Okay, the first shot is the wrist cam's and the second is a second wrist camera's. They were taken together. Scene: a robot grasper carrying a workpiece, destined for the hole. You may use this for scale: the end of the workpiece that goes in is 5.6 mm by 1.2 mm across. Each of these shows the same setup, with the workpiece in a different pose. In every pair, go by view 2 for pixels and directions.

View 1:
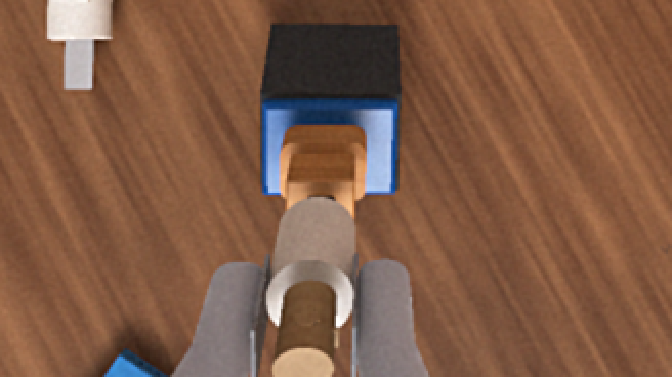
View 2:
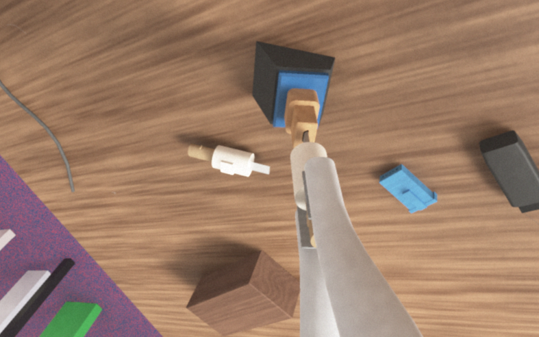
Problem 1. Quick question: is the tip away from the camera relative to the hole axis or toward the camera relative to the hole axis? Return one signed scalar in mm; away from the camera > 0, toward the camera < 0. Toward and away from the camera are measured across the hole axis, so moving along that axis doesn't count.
0
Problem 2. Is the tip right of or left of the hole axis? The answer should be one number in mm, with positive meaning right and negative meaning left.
0
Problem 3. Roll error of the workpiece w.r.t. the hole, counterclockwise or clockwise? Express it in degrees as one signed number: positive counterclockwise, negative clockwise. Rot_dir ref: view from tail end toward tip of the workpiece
0
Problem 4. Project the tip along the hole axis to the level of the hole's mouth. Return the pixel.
(305, 136)
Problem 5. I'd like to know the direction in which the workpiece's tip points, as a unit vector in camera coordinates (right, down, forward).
[0.00, -0.62, 0.78]

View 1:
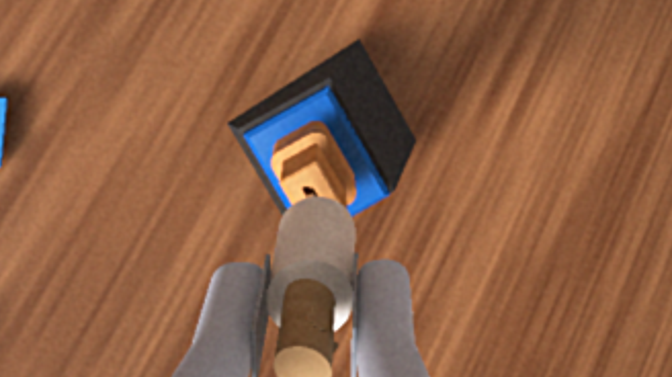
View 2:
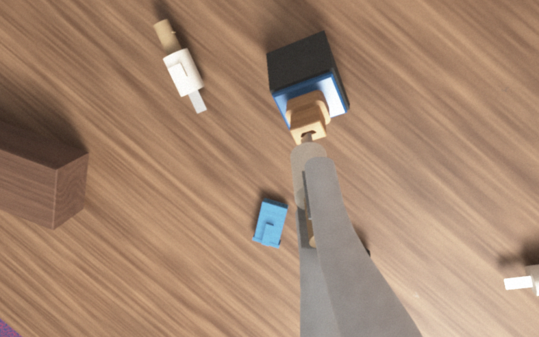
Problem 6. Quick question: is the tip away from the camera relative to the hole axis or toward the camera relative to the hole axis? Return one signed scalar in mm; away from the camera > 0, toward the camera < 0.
-1
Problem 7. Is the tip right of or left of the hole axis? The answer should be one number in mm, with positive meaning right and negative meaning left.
-1
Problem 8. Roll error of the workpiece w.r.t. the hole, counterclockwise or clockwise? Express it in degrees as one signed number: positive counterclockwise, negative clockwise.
29
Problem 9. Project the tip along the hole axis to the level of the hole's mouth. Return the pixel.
(305, 130)
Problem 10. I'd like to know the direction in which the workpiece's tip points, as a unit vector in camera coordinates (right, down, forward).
[0.00, -0.62, 0.78]
